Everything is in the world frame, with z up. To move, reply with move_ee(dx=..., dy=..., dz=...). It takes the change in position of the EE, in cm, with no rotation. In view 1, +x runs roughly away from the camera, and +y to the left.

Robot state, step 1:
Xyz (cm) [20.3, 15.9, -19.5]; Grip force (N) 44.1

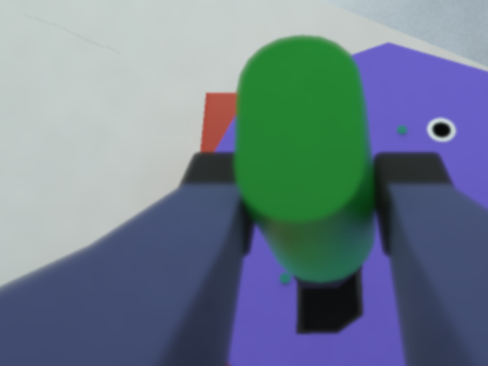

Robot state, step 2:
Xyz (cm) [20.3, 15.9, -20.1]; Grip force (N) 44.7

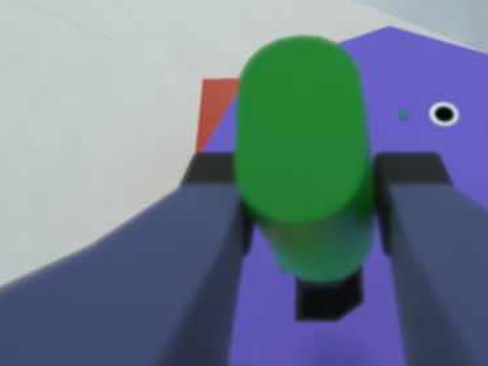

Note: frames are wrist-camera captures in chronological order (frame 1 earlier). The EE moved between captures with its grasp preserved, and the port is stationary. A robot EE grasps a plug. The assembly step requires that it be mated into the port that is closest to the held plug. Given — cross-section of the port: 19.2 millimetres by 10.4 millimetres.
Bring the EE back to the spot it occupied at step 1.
move_ee(dx=0.0, dy=0.0, dz=0.6)

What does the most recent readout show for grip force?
44.7 N
